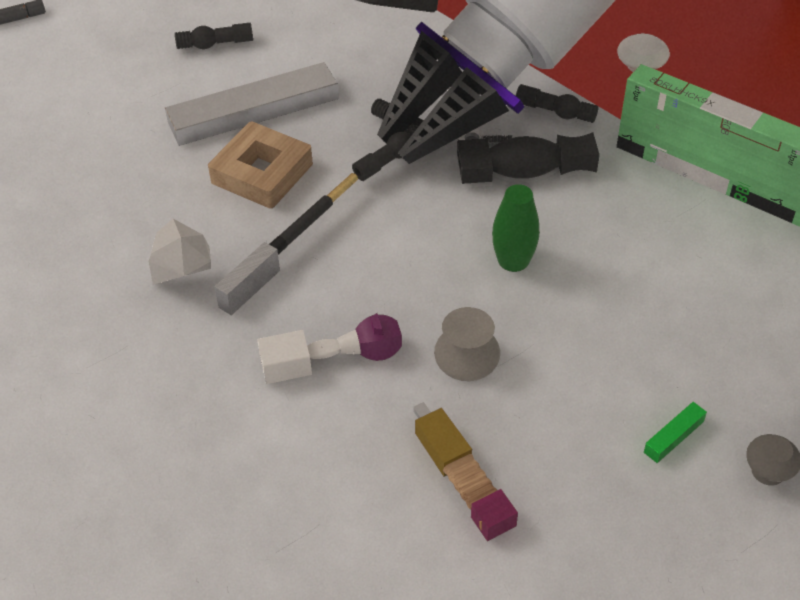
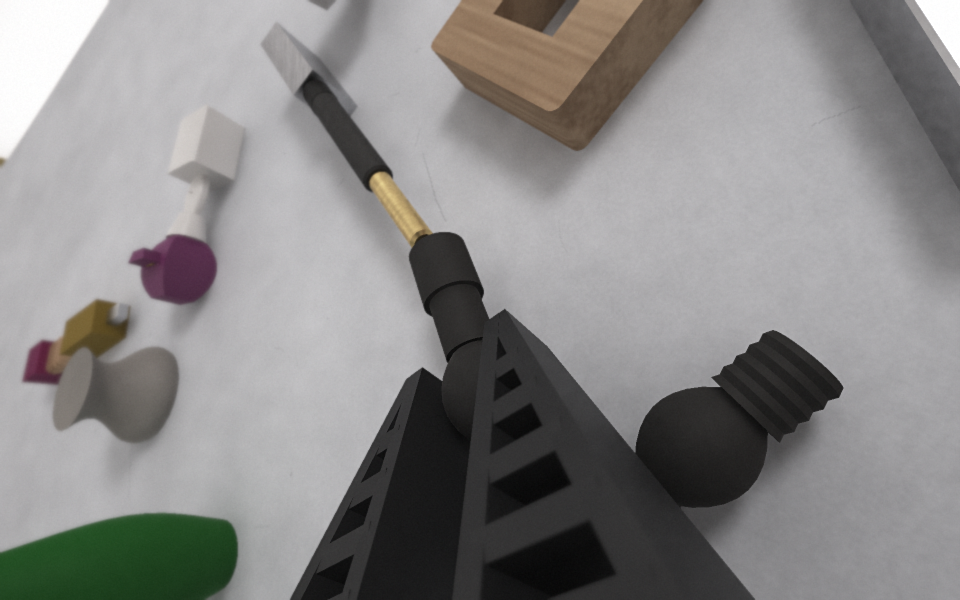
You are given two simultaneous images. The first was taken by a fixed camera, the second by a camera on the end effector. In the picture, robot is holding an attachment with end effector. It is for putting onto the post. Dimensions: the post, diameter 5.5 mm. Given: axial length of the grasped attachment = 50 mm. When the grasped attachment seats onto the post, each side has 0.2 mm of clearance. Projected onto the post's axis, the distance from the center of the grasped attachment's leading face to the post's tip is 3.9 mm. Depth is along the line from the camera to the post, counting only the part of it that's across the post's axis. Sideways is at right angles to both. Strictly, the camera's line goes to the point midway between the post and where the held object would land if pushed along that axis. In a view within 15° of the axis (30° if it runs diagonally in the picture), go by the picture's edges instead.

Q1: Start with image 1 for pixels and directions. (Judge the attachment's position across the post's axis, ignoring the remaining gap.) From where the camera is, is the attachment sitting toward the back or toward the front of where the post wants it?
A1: back
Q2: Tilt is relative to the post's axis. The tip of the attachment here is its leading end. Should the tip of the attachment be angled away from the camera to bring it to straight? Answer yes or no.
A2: no
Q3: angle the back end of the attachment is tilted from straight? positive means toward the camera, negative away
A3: +9.9°
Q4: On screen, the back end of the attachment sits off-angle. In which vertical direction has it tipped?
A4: Down
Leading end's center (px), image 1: (358, 172)
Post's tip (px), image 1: (355, 176)
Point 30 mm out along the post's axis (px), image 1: (386, 147)
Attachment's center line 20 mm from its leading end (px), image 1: (384, 155)
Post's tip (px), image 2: (423, 241)
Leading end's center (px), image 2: (437, 251)
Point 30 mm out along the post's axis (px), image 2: (498, 346)
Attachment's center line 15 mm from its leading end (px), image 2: (457, 310)
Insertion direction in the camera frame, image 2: [-0.50, -0.68, 0.54]
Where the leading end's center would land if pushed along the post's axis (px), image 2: (428, 239)
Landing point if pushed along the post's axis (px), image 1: (353, 176)
